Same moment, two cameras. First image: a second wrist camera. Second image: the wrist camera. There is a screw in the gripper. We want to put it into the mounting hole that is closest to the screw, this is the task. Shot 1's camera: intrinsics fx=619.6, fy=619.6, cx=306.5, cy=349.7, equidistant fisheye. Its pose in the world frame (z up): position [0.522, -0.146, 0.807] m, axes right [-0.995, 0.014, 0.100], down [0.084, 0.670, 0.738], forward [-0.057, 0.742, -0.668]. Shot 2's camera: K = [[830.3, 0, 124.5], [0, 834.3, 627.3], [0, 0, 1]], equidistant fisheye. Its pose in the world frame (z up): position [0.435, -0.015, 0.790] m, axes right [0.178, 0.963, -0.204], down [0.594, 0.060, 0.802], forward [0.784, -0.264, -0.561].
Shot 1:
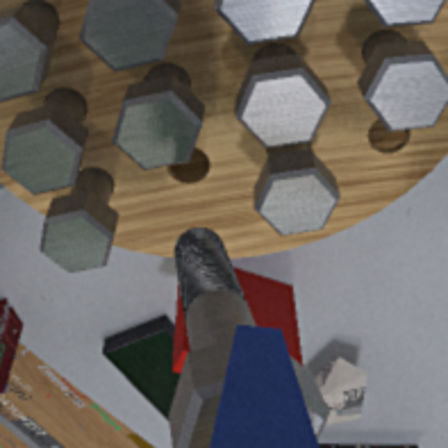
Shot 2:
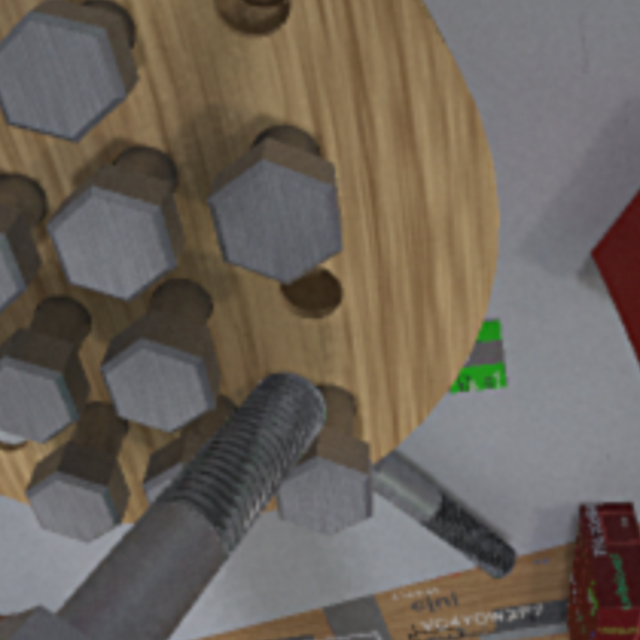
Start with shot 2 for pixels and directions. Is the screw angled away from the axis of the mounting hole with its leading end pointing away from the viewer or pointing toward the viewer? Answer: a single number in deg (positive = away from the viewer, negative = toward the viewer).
8
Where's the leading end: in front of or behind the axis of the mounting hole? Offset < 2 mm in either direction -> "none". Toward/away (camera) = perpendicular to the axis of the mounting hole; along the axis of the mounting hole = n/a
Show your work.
Shot 2: leading end at (292, 404), mounting hole at (310, 292)
Shot 1: leading end at (198, 250), mounting hole at (188, 165)
Let g be the gap along the axis, d the offset away from shot 2's camera, and s the offset to the right in shot 2
s ≈ -2.1 mm
In shot 2 it looks 23.3 mm out along the axis: 0.51 g + 0.86 d + 0.01 s = 23.3
In shot 1 it looks 5.6 mm across the axis (right is positive): -0.99 d + 0.1 s = 5.6
Solving: g = 55.6 mm, d = -5.9 mm
Final answer: In front
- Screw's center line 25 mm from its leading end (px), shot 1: (207, 280)
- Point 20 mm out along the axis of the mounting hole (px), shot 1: (185, 193)
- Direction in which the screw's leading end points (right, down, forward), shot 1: [-0.25, -0.48, 0.84]
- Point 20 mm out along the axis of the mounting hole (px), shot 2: (307, 334)
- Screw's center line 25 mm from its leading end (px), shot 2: (242, 466)
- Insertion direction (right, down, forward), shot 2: [0.20, -0.80, 0.56]
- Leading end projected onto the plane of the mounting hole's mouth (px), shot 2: (304, 272)
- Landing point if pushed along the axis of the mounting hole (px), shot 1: (203, 160)
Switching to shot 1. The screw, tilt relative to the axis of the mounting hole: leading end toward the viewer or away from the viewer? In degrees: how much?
19 degrees away
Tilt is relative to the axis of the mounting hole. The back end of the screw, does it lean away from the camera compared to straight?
No
